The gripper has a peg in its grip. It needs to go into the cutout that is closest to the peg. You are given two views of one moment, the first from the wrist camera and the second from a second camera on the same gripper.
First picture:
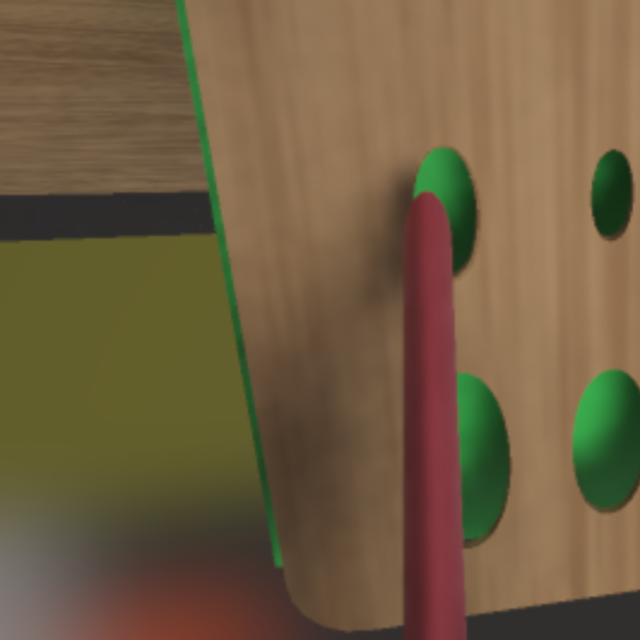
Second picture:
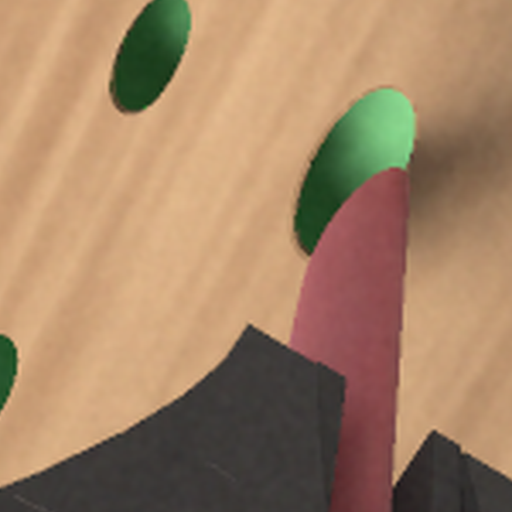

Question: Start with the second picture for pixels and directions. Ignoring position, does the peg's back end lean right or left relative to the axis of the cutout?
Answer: right

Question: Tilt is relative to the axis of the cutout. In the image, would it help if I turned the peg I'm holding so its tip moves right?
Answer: Yes

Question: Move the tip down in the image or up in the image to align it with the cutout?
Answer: up
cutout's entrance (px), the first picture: (446, 216)
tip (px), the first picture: (427, 247)
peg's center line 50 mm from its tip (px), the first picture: (432, 523)
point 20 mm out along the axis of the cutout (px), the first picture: (469, 286)
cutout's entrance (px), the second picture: (352, 176)
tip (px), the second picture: (354, 244)
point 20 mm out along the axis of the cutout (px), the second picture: (304, 235)
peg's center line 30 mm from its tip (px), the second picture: (341, 333)
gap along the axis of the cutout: 11 mm
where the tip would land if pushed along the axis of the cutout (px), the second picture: (380, 211)
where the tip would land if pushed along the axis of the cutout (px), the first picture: (416, 209)

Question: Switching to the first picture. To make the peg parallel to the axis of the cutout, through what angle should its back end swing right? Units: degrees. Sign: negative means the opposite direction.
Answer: 9

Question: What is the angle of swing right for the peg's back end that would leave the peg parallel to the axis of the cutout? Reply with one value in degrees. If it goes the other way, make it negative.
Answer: 9
